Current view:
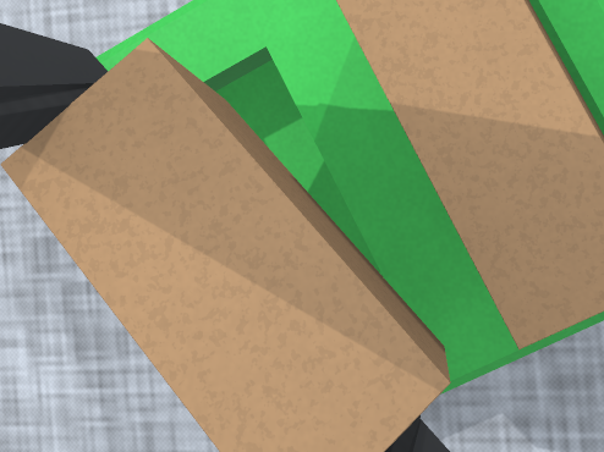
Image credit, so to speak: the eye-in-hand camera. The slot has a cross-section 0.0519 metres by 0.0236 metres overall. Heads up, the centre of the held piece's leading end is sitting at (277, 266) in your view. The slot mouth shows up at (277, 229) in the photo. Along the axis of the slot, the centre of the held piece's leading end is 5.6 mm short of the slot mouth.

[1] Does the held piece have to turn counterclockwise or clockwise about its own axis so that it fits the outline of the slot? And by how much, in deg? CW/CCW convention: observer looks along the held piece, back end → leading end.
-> 17 degrees clockwise
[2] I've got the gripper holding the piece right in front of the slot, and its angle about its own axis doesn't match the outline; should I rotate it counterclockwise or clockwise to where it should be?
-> Rotate it 17° clockwise.
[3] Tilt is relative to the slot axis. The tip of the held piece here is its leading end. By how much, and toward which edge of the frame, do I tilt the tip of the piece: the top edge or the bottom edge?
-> 16° toward the top edge
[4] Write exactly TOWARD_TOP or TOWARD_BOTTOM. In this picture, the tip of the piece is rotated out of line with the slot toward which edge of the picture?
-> TOWARD_BOTTOM
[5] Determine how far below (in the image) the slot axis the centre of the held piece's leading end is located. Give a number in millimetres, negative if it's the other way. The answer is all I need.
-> 3.9
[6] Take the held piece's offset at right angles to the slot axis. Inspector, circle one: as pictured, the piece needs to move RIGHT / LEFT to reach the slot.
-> Left
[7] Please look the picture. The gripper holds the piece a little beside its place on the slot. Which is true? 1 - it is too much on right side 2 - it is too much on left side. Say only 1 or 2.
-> 1
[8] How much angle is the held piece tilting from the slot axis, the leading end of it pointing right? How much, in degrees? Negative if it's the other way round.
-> -8
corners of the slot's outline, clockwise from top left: (144, 115), (266, 46), (422, 354), (289, 415)
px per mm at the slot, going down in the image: 6.5
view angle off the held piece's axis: 10 degrees
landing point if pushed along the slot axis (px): (290, 255)
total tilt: 19 degrees
